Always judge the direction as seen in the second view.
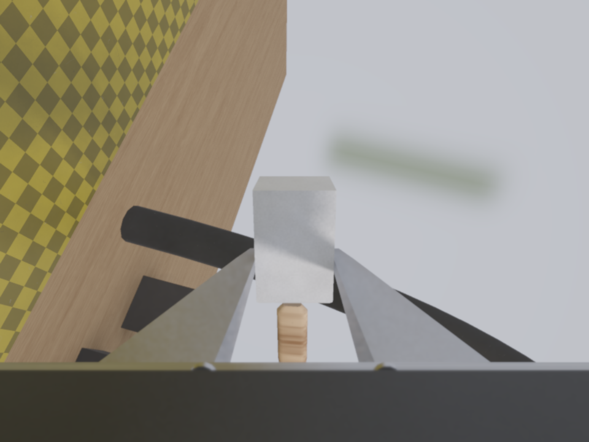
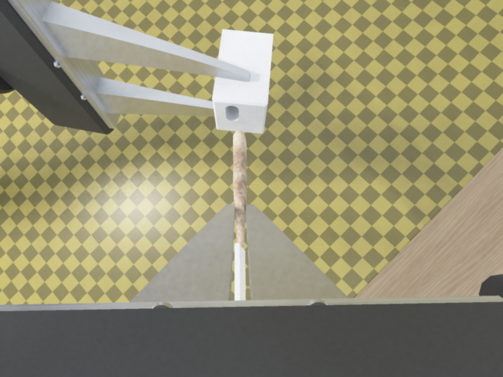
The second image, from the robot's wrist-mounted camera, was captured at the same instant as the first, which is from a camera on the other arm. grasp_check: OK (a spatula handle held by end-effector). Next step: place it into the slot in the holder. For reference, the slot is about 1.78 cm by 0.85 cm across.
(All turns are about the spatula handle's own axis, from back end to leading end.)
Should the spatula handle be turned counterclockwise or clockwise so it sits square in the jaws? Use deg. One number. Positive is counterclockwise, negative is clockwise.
-6
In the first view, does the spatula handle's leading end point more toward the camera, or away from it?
Toward
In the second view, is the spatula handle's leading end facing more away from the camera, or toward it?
Away
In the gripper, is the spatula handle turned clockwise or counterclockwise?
Counterclockwise
